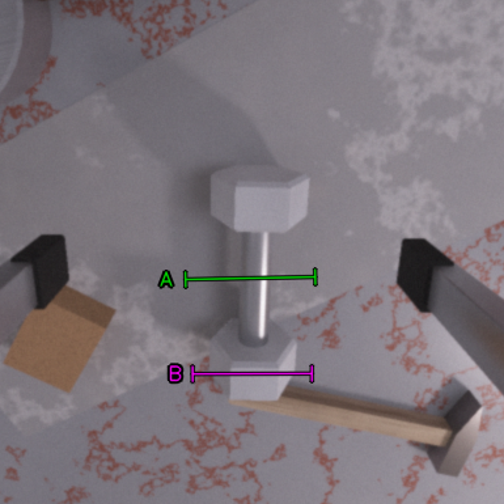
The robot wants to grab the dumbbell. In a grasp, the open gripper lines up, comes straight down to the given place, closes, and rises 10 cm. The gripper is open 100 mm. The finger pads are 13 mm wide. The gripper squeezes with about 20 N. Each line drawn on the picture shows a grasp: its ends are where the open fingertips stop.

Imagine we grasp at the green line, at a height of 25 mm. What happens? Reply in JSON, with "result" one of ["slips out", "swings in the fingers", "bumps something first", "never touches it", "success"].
{"result": "success"}
